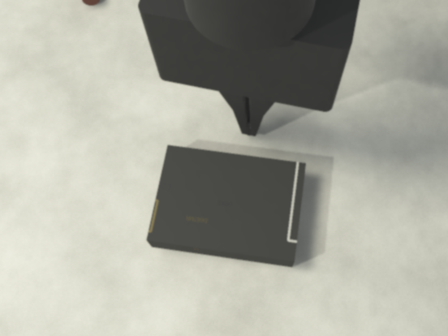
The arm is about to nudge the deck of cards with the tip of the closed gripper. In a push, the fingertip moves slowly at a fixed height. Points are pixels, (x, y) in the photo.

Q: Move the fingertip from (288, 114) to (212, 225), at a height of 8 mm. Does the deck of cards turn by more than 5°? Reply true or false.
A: false

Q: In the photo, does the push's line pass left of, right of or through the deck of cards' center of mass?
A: Through it

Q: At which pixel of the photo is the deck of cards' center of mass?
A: (228, 205)

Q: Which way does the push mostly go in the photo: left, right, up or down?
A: down
